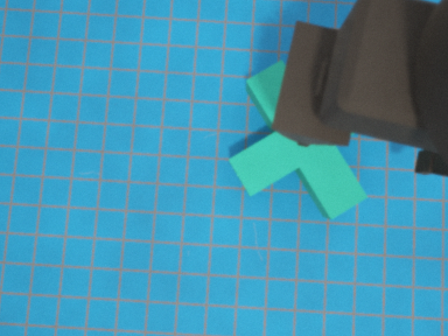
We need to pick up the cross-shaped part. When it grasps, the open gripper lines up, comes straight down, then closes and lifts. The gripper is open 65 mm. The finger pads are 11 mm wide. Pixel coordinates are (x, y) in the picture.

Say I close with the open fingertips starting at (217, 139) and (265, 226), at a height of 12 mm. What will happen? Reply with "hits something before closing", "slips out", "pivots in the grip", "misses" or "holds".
holds
